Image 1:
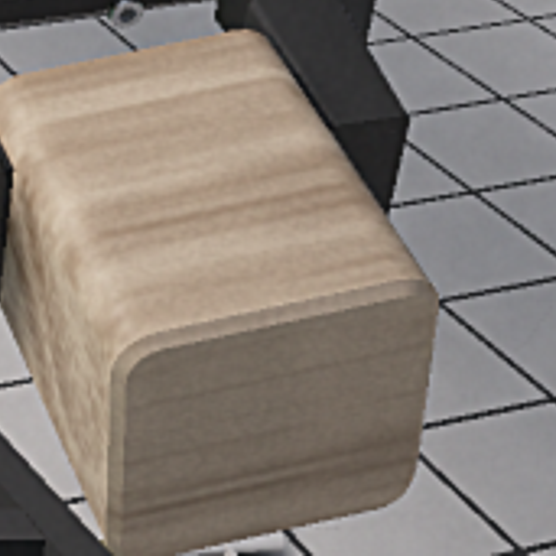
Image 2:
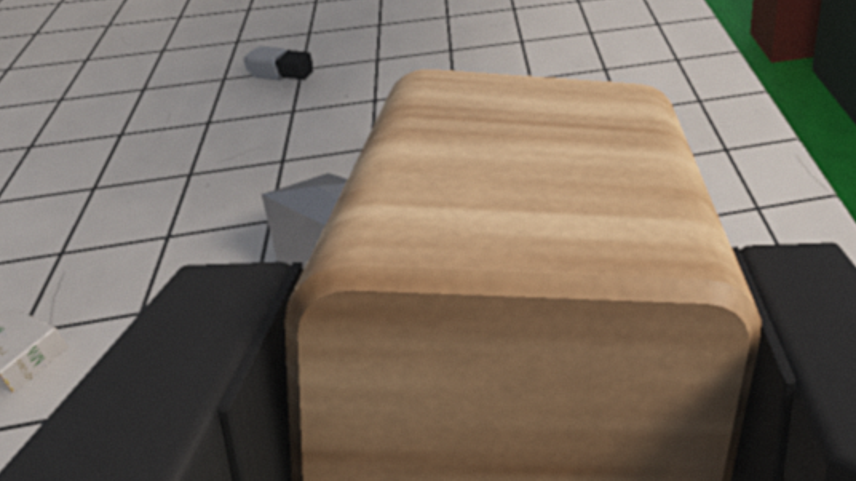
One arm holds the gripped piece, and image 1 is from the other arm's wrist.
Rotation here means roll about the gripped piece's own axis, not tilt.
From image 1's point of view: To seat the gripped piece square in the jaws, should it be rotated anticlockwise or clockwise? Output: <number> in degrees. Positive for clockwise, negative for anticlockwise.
+5
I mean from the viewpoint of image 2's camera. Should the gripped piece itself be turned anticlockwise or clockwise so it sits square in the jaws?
anticlockwise
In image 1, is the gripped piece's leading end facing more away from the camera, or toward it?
toward
